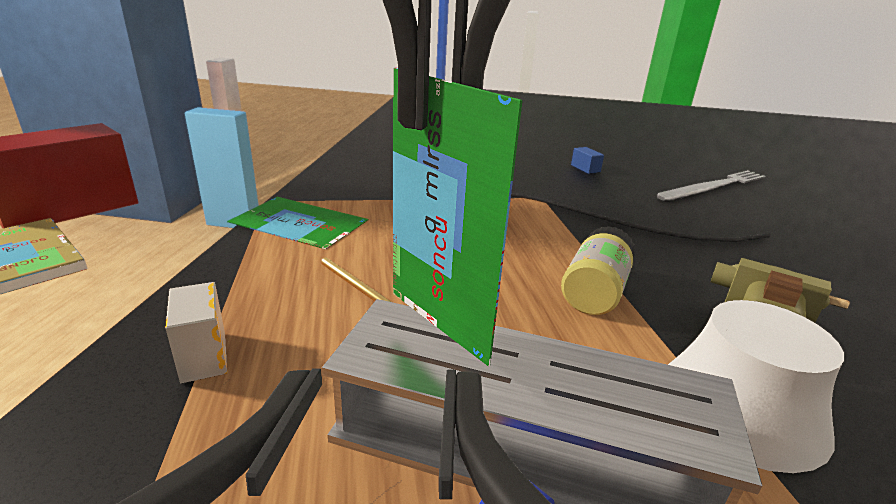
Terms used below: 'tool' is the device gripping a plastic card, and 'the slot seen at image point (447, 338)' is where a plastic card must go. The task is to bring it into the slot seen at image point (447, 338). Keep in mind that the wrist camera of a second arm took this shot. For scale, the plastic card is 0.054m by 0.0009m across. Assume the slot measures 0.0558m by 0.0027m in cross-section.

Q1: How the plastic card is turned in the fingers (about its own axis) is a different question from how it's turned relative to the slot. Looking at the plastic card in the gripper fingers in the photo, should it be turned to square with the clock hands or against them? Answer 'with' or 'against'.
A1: against
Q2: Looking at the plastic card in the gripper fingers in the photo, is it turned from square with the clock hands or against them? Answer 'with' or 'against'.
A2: with
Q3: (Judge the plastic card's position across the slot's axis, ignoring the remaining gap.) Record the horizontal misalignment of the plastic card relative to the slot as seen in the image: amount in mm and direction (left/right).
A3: 4.4 mm left
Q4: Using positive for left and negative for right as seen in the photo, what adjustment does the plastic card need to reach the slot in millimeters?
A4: -4.4 mm
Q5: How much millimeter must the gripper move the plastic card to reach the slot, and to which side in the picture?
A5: 4.4 mm to the right
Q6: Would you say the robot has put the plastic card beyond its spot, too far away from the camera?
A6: No
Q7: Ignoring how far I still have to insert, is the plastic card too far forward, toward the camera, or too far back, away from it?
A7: It's too far forward.
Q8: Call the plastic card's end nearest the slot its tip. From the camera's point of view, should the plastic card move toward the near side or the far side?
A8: Toward the far side.
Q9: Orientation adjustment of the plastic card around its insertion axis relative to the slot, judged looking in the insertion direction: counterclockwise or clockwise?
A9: counterclockwise
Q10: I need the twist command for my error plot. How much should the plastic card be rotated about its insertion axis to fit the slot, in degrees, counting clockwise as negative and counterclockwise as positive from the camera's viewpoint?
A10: 31.9°
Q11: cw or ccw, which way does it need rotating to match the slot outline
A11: ccw
